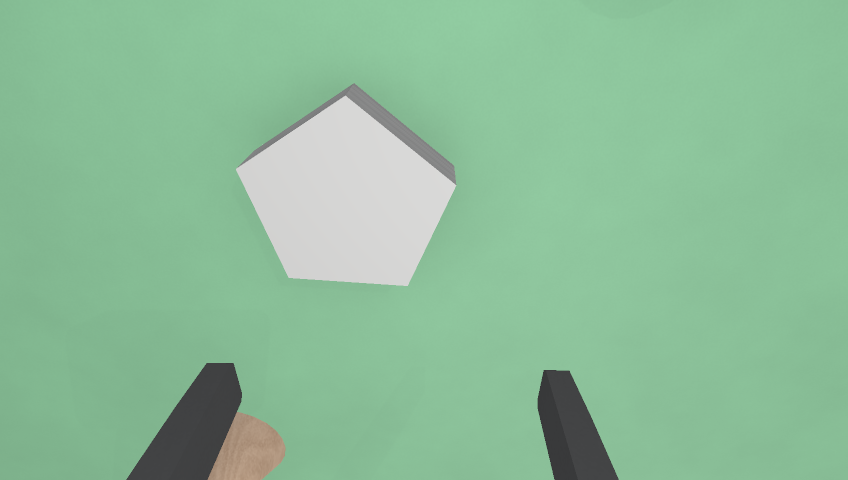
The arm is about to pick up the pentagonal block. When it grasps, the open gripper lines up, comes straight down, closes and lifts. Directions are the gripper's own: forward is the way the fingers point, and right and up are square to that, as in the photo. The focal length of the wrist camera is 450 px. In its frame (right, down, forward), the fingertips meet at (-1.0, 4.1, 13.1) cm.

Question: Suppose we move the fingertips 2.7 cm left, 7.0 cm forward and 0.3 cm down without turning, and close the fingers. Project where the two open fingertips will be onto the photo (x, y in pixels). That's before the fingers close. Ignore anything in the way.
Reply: (236, 254) and (441, 258)

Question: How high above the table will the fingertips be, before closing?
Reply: 0.8 cm

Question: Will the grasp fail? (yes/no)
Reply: no

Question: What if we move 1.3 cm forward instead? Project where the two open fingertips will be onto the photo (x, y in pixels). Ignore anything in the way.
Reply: (253, 347) and (531, 353)

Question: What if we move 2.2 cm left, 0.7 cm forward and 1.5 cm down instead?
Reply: (187, 393) and (460, 399)
